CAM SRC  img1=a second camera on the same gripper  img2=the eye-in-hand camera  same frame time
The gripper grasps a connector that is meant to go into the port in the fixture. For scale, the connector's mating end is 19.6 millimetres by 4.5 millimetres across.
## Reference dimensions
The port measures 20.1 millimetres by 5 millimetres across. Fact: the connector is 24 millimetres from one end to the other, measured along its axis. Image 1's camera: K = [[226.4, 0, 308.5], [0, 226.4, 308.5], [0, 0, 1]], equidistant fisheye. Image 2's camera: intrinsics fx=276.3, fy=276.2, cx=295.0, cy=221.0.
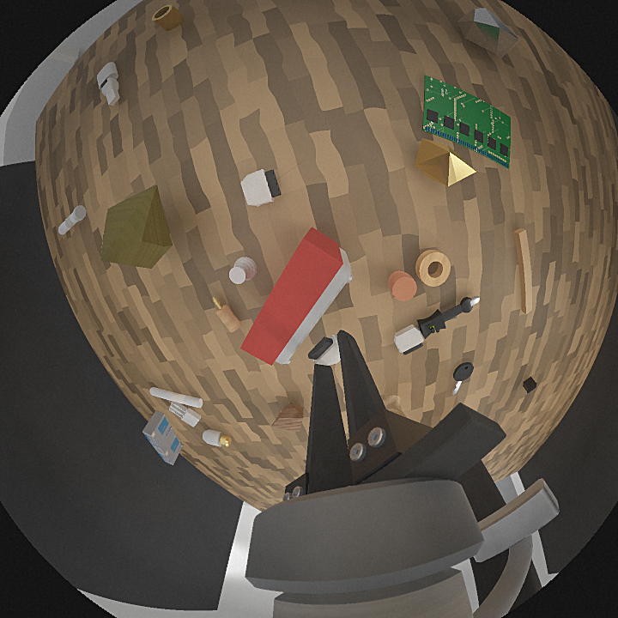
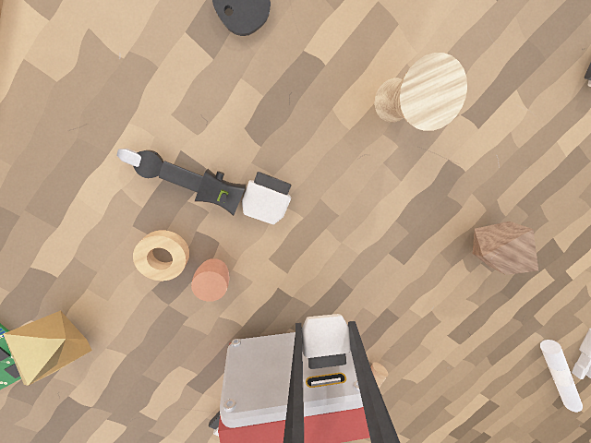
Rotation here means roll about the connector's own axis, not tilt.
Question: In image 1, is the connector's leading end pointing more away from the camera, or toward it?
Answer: Toward

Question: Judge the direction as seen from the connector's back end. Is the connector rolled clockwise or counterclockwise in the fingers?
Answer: Counterclockwise

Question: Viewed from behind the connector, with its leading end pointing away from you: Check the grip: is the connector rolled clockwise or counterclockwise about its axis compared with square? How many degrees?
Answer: Counterclockwise, 10.7 degrees
